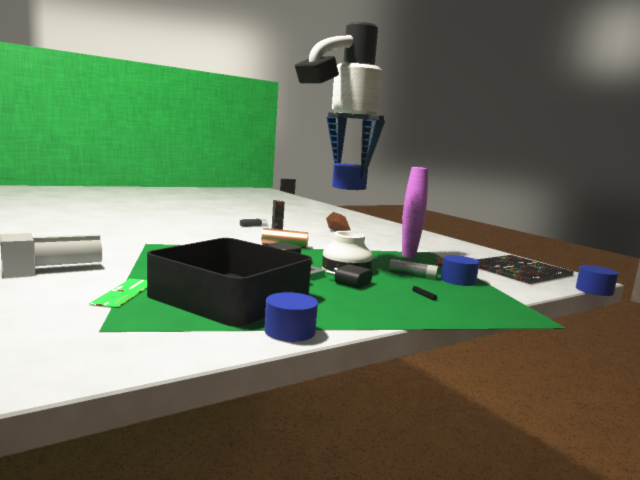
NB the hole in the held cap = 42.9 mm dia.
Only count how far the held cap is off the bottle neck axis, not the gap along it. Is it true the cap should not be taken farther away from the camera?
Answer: Yes
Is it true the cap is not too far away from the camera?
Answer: No
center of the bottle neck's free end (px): (349, 233)
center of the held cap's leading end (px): (349, 187)
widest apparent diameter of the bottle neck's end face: 30 px
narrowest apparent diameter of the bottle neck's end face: 6 px
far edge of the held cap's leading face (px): (349, 185)
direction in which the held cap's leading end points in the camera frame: [-0.07, 0.96, 0.26]
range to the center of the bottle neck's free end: 68.5 cm
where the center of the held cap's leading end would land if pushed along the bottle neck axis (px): (345, 230)
